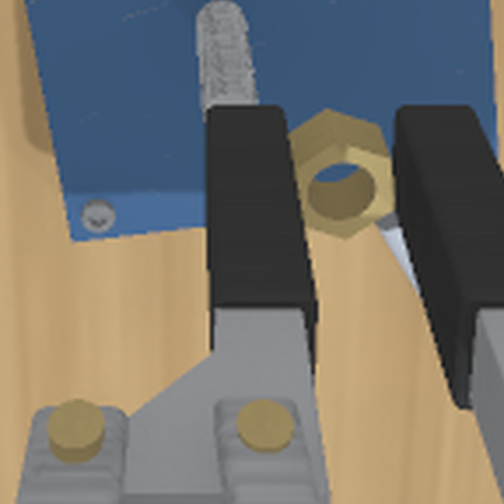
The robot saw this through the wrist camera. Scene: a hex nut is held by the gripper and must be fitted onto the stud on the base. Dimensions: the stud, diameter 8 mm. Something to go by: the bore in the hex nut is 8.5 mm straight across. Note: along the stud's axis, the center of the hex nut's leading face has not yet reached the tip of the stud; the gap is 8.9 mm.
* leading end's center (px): (331, 155)
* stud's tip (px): (231, 118)
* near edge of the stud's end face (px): (226, 94)
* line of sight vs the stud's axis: 34.9 deg
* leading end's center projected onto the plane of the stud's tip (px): (320, 113)
